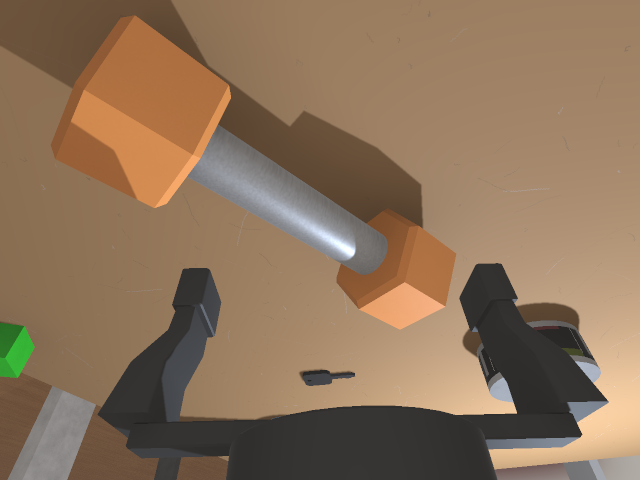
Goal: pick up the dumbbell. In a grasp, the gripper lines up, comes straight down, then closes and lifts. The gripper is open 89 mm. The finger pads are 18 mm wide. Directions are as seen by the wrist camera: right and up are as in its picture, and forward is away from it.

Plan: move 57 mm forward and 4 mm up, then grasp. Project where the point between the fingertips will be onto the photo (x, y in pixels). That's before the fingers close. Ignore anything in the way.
(334, 263)

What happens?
A finger hits the dumbbell on the way in.

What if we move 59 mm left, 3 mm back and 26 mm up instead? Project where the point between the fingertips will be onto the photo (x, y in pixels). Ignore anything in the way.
(171, 209)

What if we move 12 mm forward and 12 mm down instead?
(340, 312)
